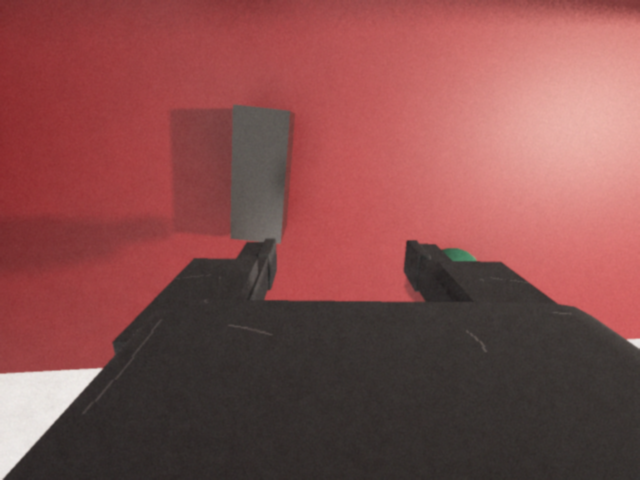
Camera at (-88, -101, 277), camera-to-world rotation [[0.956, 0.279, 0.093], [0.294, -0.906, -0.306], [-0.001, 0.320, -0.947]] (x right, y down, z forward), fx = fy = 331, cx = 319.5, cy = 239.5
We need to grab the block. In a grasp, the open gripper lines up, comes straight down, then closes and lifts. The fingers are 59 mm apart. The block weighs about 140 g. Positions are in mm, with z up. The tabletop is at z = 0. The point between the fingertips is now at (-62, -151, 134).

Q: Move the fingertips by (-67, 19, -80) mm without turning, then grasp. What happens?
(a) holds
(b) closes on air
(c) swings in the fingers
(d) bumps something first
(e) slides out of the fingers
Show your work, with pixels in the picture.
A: Open fingertips: (201, 156) and (291, 157)
Their height above the table: 54 mm
Way in: clear.
Between the pads: nothing. They close 8 mm short of it.
Answer: b

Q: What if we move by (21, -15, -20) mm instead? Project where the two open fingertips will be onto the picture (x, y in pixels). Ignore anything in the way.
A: (311, 276) and (420, 277)

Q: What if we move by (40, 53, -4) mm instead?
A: (397, 168) and (532, 169)

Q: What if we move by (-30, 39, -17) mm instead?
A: (241, 149) and (367, 150)

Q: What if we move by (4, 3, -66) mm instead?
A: (296, 215) and (386, 216)

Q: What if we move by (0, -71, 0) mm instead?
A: (242, 374) and (354, 375)

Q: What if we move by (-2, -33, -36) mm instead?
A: (267, 281) and (366, 282)

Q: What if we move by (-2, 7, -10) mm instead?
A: (279, 233) and (401, 235)

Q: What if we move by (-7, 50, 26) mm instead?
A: (283, 144) and (456, 146)
